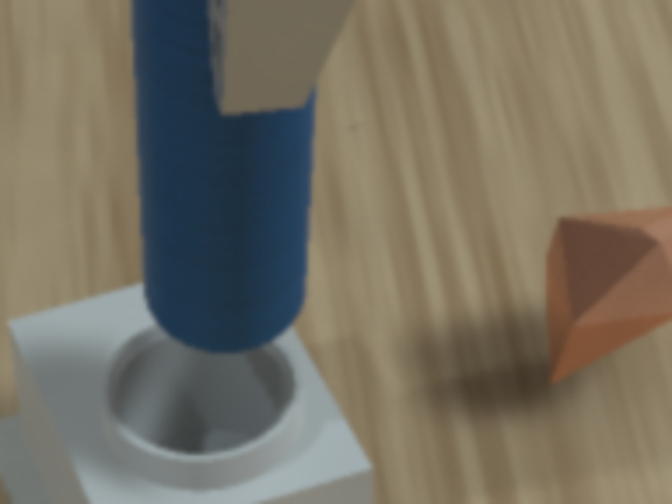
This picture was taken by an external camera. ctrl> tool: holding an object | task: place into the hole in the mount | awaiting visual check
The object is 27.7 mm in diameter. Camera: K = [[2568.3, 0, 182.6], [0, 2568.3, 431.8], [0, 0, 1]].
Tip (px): (224, 285)
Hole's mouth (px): (201, 385)
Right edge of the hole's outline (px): (286, 381)
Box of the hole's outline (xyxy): [115, 325, 286, 448]
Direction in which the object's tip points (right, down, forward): [0.01, 0.52, 0.85]
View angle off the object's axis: 35 deg
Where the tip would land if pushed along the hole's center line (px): (229, 374)

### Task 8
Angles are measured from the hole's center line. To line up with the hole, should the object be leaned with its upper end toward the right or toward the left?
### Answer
Its upper end should be leaned toward the left.

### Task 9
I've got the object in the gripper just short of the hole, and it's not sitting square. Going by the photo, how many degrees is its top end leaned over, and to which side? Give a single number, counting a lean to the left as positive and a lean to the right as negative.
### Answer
-2°

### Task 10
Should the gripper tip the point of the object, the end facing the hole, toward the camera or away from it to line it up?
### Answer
Toward the camera

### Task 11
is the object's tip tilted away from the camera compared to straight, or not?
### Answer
yes

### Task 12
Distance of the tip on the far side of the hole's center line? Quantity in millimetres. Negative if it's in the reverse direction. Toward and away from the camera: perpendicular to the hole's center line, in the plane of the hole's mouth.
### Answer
2.2

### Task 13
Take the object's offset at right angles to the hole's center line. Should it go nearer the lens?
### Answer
Yes
